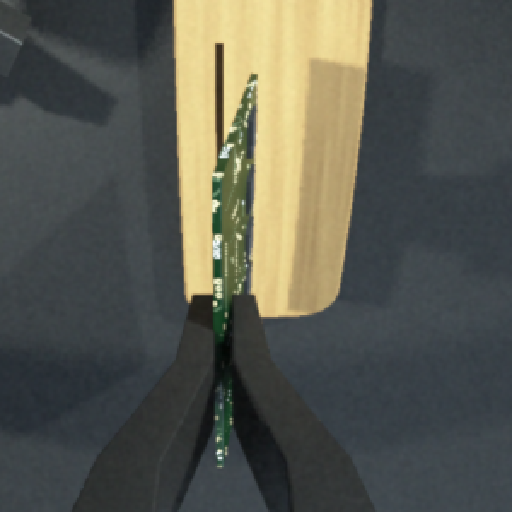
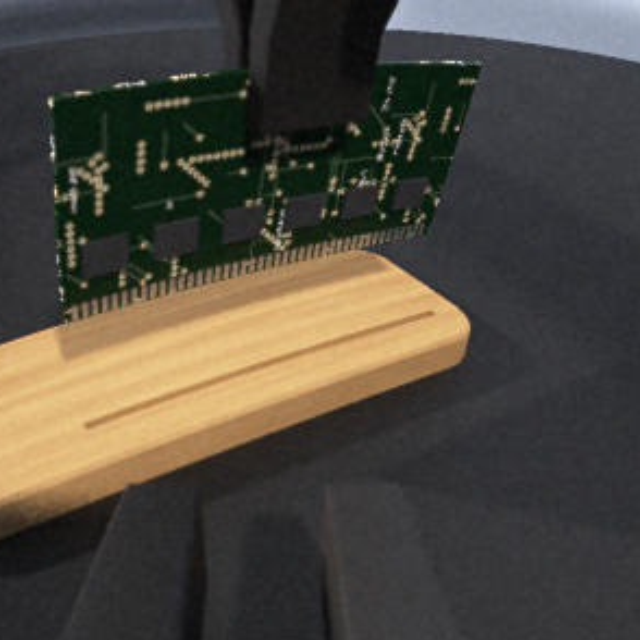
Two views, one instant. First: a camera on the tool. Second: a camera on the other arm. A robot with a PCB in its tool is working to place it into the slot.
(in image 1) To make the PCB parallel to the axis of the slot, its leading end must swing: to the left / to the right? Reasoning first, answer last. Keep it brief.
Leading end at (250, 233)
30 mm back along its center line: (231, 314)
If it were straight, that would be at (256, 314)
The difference has a component of 24.9 px to the left
At about 4.68 px/mm, that's 24.9 / 4.68 = 5.3 mm
Its rear end leans asin(5.3 / 30) = 10° that way, so its leading end points to the right
So: left

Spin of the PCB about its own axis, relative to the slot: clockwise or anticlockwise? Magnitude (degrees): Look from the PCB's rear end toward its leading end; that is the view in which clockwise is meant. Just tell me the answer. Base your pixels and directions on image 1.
0°

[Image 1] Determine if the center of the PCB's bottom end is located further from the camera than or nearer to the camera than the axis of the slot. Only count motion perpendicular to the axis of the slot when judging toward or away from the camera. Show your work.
Image 1: leading end at (250, 233), slot at (219, 192)
Image 2: leading end at (267, 267), slot at (280, 359)
Let g be the gap along the axis, d the offset away from image 1's camera, and s the offset to the right in image 1
s ≈ 8.1 mm
In image 1 it looks 10.8 mm out along the axis: 0.53 g + 0.84 d - 0.04 s = 10.8
In image 2 it looks 19.4 mm out along the axis: 0.82 g + 0.33 d + 0.46 s = 19.4
Solving: g = 18.5 mm, d = 1.6 mm
So: further

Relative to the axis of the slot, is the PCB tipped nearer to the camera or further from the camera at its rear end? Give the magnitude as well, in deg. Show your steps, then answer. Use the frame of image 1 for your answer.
If it were straight, the PCB would be seen about 37° from end-on
It's seen about 38° from end-on
Its rear end leans 38 - 37 = 1° further from the camera, so its leading end points nearer to the camera
So: 1° further

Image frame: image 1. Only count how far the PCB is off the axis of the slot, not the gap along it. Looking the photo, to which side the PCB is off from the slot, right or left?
Right

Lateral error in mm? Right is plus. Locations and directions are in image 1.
8.1 mm

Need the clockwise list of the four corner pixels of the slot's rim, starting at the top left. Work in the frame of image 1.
(214, 48), (223, 48), (223, 299), (216, 299)

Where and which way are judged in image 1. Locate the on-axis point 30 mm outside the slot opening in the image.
(219, 257)

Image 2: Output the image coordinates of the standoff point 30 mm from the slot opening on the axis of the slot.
(285, 233)

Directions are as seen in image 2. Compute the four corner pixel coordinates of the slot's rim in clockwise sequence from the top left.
(89, 420), (426, 311), (433, 315), (93, 427)

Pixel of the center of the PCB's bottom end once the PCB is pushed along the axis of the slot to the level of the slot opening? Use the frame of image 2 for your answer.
(265, 340)

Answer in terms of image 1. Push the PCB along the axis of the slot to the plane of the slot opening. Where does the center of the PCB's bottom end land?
(247, 195)

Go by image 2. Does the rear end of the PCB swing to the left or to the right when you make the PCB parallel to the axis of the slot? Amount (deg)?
6° left

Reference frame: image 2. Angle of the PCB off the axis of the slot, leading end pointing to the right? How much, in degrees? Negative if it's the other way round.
-6
